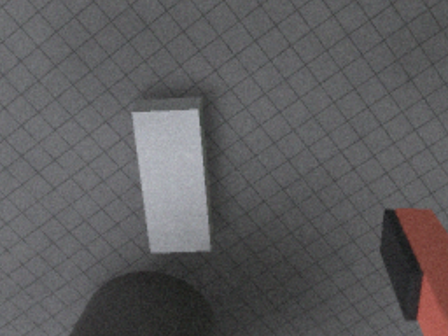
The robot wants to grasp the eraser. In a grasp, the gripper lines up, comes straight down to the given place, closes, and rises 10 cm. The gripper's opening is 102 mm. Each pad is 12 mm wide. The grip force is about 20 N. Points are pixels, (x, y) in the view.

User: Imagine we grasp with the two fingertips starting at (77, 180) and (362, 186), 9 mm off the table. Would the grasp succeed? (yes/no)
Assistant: yes
